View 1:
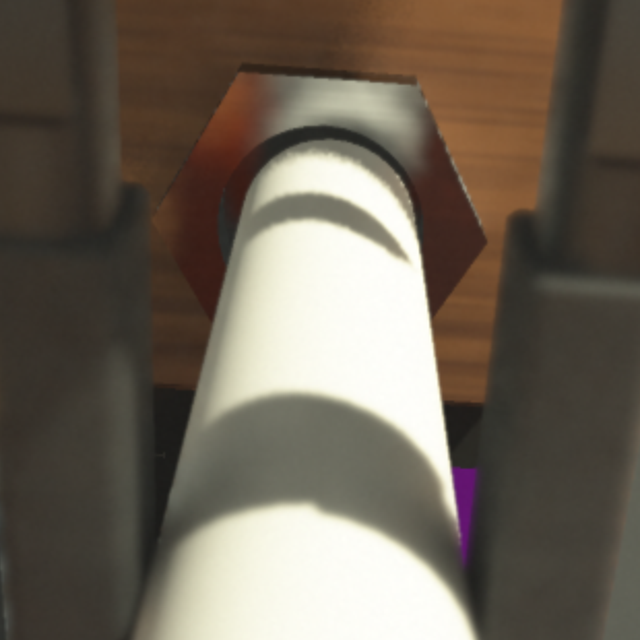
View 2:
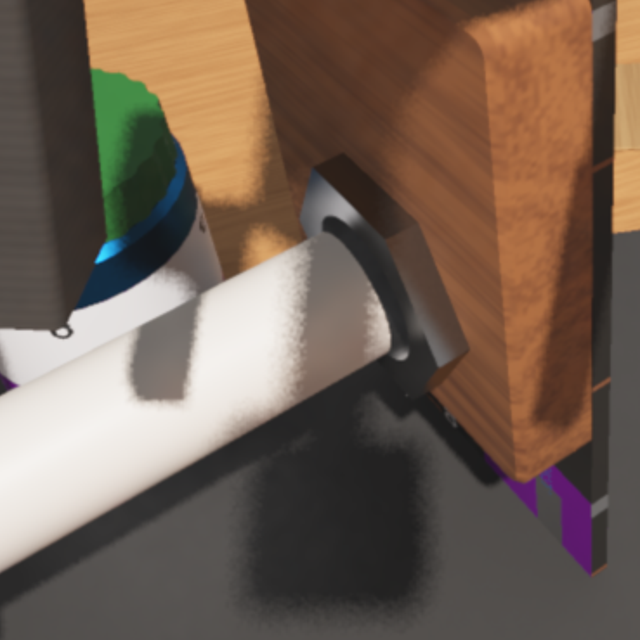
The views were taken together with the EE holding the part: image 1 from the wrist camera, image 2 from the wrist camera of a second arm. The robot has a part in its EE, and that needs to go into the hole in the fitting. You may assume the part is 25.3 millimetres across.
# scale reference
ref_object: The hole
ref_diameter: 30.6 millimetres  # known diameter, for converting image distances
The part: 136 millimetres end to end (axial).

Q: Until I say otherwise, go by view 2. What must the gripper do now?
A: It's lined up and straight, so push it straight in.
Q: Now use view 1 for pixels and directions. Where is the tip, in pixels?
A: (328, 228)
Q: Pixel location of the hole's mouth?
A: (321, 231)
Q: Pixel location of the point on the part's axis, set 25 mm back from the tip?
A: (325, 284)
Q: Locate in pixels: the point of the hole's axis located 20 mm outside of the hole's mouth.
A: (317, 274)
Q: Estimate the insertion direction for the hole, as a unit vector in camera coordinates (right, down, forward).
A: [-0.02, -0.52, 0.86]
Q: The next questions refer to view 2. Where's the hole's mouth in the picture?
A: (363, 288)
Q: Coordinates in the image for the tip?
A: (353, 293)
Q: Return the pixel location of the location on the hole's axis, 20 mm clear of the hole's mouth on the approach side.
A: (270, 338)
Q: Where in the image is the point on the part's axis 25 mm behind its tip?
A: (232, 357)
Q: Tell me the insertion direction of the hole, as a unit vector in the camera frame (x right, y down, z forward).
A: [0.82, -0.44, 0.37]
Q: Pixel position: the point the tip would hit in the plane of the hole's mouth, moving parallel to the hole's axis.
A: (365, 286)
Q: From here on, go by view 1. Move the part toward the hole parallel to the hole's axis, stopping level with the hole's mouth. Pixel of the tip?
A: (328, 222)
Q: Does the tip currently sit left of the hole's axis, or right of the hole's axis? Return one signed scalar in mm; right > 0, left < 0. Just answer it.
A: 1
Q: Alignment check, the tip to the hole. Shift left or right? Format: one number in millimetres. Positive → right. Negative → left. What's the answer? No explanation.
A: -1
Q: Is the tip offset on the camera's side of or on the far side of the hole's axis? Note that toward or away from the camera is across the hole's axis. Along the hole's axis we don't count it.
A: camera's side
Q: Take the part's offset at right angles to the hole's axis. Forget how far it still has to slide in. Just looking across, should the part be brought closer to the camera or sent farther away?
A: farther away
